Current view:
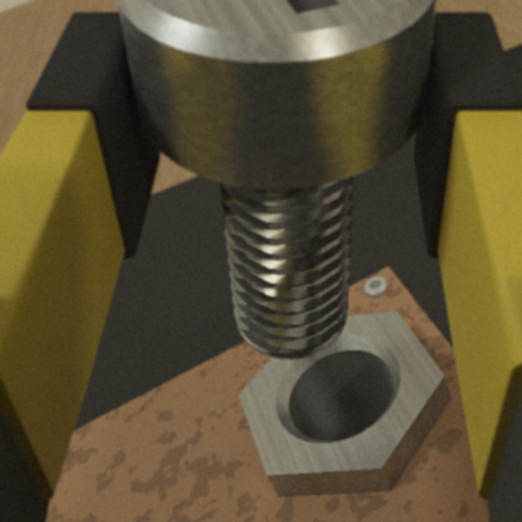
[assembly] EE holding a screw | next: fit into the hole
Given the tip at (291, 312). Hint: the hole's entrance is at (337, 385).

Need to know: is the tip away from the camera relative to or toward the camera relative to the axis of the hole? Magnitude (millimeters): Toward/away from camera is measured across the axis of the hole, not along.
toward, 5.3 mm
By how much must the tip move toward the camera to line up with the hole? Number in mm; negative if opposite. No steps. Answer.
-5.3
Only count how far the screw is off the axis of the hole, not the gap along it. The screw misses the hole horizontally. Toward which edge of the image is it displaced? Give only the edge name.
left
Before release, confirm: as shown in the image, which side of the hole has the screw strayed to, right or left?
Left
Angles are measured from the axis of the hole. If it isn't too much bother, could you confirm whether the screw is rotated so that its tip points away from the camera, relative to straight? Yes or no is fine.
Yes
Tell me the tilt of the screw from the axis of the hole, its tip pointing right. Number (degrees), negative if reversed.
-14
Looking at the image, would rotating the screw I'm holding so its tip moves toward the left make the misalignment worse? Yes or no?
Yes
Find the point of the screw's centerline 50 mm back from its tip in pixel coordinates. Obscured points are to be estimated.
(282, 76)
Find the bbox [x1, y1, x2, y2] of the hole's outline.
[285, 342, 390, 433]
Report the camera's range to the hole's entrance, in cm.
15.5 cm
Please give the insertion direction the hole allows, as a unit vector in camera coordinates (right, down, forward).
[0.31, 0.84, 0.44]
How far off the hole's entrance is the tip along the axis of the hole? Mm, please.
25.2 mm
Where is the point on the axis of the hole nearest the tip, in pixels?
(295, 290)
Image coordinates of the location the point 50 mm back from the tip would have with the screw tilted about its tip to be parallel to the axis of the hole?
(177, 60)
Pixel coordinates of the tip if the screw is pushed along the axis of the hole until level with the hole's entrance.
(335, 410)
